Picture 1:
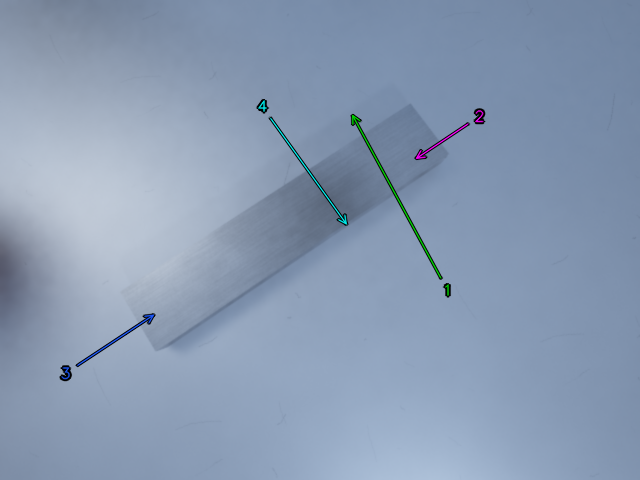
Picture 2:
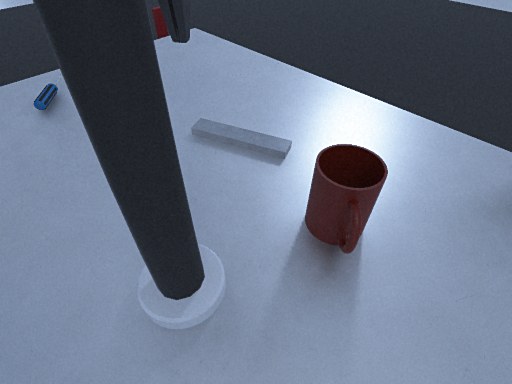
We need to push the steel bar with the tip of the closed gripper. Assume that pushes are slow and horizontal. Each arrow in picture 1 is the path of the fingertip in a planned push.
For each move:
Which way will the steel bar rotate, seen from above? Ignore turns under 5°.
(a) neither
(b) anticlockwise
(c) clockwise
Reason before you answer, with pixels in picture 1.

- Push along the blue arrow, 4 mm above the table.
Center of mass: (290, 223)
Path: (77, 365) to (153, 315)
The line of the push goes through the center of mass.
That leaves almost no lever to turn it.
Answer: a
